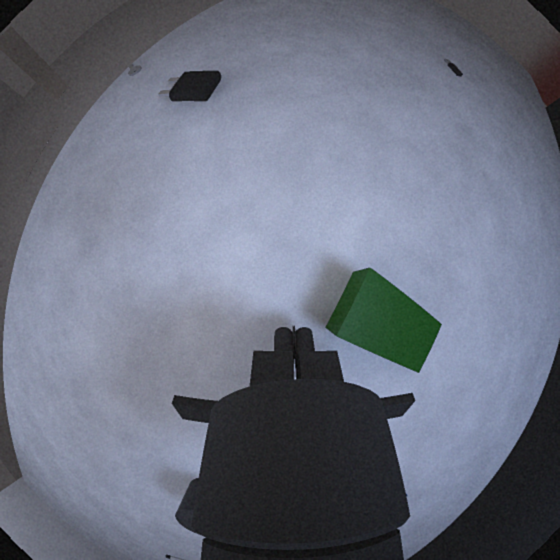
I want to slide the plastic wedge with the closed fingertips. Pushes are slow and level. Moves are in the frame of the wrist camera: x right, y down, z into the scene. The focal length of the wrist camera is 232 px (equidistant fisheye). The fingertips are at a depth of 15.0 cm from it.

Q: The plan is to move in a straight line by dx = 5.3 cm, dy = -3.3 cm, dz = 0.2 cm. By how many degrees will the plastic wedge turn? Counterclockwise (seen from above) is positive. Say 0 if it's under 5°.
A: -34

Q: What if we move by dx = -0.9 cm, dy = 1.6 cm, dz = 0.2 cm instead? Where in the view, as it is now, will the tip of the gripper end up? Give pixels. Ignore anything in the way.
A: (279, 358)
